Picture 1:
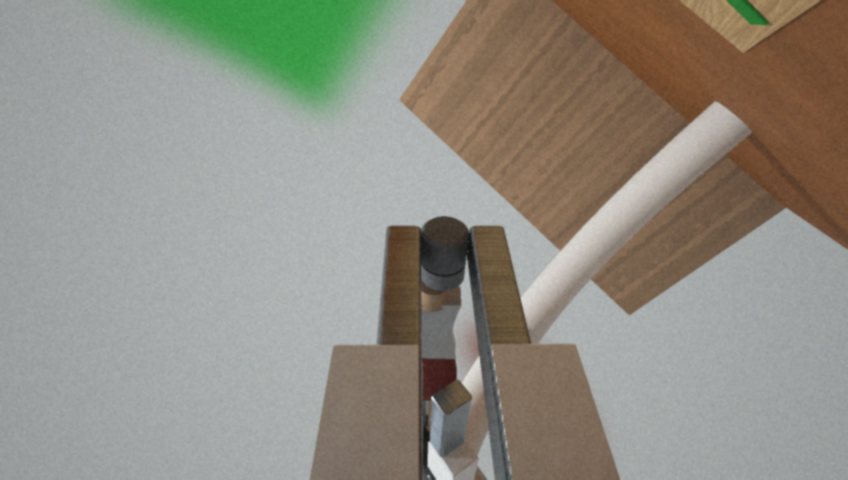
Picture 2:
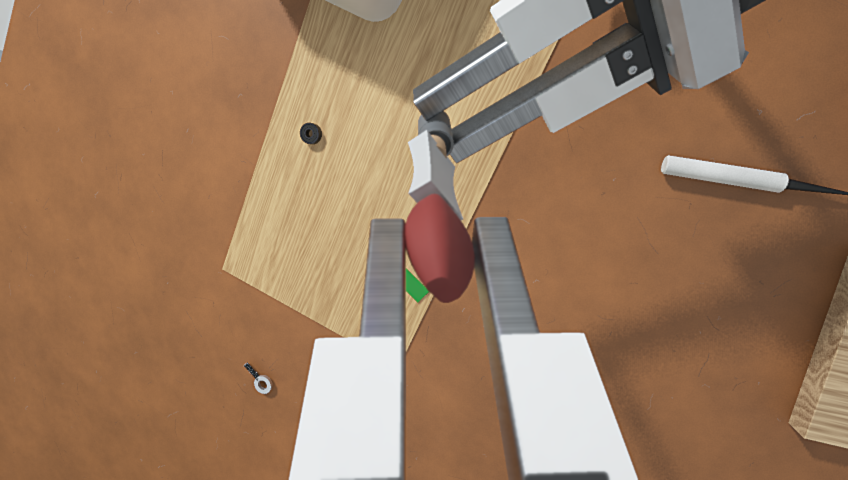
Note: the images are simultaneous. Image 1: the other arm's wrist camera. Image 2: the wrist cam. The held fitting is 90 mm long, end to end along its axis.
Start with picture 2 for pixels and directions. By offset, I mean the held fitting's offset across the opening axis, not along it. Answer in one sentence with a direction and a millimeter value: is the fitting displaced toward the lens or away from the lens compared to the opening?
It is displaced 2.9 mm toward the lens.
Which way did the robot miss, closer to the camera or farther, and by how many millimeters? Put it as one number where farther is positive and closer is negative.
-2.9 mm
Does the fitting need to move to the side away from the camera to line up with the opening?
Yes
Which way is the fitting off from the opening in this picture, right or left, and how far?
Left, 2.3 mm
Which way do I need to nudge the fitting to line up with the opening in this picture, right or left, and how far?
Right, 2.3 mm
